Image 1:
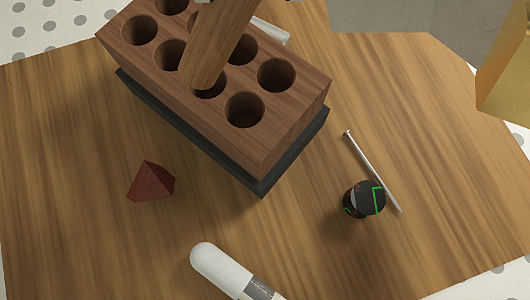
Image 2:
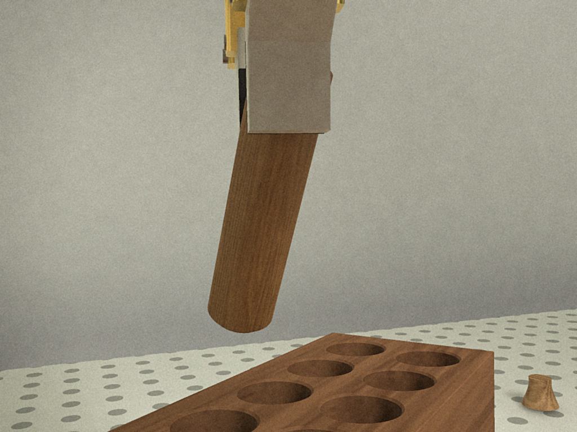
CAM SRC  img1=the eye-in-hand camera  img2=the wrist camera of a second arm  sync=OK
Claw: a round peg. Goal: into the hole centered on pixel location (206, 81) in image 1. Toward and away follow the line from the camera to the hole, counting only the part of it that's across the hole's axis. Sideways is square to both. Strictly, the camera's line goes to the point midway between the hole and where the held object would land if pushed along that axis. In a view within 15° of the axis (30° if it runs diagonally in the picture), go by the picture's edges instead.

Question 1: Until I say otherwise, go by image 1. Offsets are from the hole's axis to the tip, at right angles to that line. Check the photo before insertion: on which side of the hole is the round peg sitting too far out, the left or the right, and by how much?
The left, 4.4 mm
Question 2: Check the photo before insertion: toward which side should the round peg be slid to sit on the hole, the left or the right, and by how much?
The right, 4.4 mm
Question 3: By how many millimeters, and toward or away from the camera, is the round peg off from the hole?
9.4 mm toward the camera.
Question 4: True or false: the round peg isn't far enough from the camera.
True
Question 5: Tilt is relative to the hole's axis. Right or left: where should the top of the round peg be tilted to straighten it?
left
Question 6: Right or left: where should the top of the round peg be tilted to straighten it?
left
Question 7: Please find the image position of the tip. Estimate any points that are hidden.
(196, 75)
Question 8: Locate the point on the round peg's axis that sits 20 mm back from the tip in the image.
(208, 50)
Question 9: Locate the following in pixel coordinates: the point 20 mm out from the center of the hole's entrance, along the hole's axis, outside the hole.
(200, 62)
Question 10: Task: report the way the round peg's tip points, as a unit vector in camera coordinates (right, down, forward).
[-0.45, 0.42, 0.79]
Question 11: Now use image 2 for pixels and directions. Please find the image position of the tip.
(239, 315)
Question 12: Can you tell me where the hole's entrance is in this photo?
(274, 390)
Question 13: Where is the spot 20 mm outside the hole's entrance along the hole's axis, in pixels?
(273, 326)
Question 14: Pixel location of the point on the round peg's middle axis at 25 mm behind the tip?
(254, 247)
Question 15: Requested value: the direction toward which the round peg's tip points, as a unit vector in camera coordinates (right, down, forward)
[-0.21, 0.87, 0.45]
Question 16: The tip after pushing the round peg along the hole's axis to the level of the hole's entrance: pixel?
(240, 392)
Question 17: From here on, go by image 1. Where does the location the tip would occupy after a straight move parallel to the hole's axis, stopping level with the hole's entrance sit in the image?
(204, 96)
